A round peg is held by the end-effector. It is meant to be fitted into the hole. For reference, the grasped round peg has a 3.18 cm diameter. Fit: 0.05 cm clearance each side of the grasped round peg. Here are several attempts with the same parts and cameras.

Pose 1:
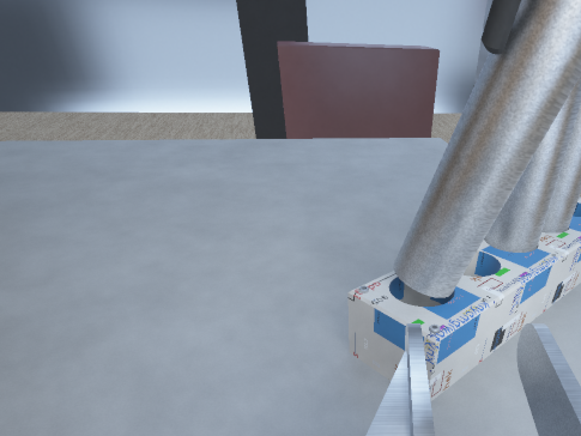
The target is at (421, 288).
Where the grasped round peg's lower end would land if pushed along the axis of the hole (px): (422, 289)

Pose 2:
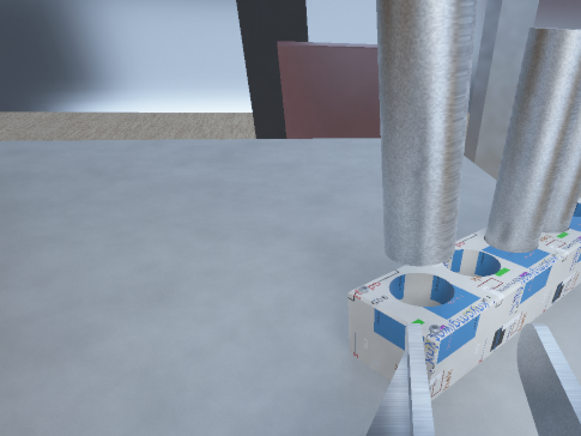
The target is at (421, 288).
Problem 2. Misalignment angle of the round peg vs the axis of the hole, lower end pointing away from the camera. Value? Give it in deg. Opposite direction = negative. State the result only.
+2
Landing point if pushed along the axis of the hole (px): (414, 292)

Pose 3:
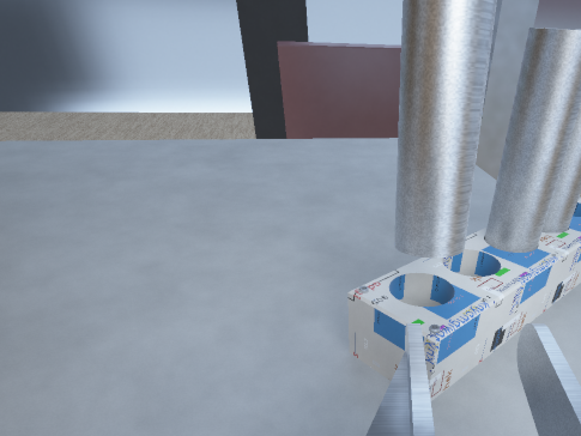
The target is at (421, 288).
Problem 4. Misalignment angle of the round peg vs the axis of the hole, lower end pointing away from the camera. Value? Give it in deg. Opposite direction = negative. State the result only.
-7
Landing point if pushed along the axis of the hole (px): (423, 291)

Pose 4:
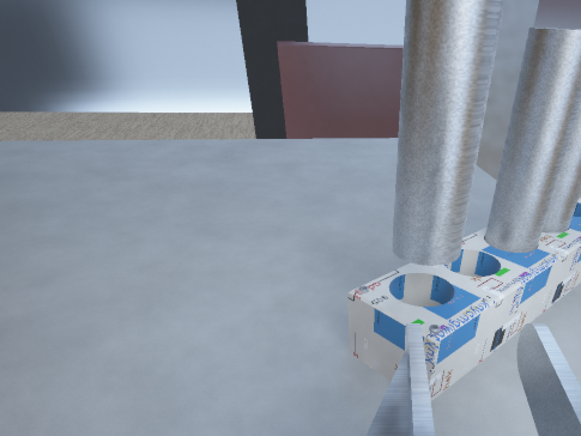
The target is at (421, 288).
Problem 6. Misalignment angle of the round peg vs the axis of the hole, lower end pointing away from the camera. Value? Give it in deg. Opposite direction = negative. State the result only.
0
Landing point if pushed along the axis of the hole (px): (421, 288)

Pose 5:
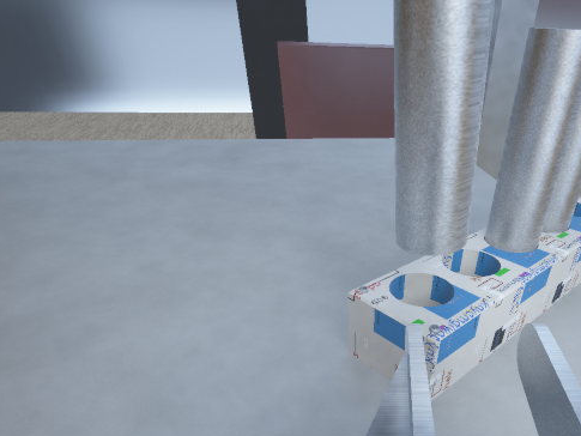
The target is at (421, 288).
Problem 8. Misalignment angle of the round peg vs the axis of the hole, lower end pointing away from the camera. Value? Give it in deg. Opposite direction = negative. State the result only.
+2
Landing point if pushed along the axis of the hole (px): (424, 292)

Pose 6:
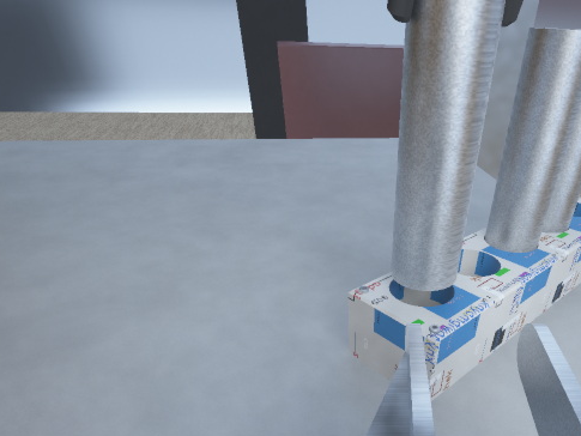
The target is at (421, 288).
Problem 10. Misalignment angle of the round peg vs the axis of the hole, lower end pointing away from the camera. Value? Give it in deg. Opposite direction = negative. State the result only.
0
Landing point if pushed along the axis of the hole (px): (421, 288)

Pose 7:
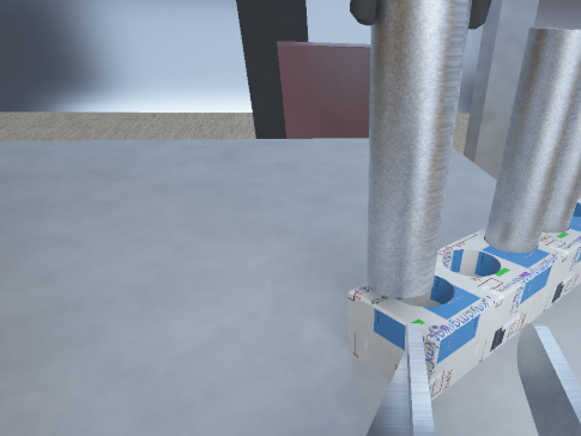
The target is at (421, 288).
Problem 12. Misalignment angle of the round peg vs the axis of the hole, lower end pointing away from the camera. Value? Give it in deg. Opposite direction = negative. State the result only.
0
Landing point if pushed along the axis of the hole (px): (399, 293)

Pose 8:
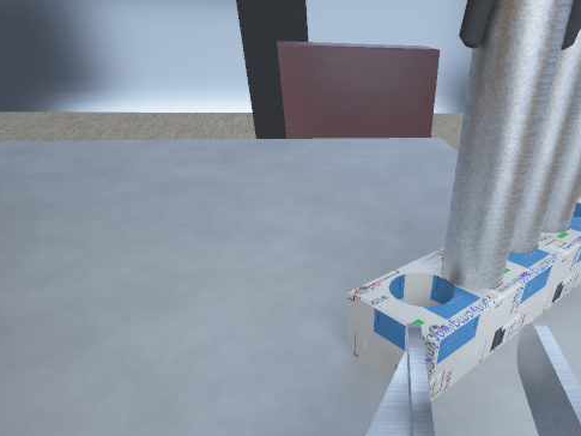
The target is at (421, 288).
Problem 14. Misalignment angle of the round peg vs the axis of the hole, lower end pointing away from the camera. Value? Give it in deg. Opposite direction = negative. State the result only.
0
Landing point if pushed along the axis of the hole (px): (471, 276)
